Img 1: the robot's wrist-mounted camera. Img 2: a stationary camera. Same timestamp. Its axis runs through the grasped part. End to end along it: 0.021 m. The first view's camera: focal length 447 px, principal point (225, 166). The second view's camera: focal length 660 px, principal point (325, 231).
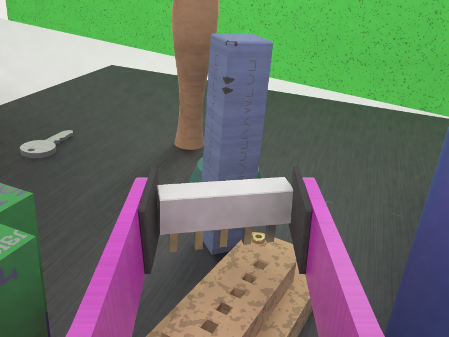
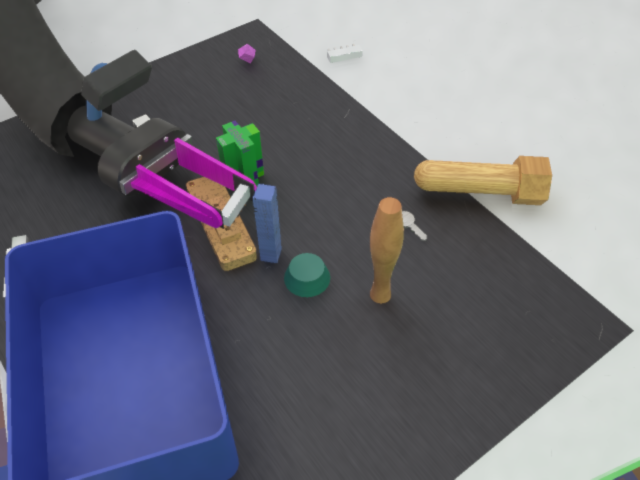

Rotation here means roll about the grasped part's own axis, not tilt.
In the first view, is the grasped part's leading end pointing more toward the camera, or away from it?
away

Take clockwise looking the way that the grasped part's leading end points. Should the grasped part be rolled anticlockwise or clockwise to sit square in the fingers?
clockwise
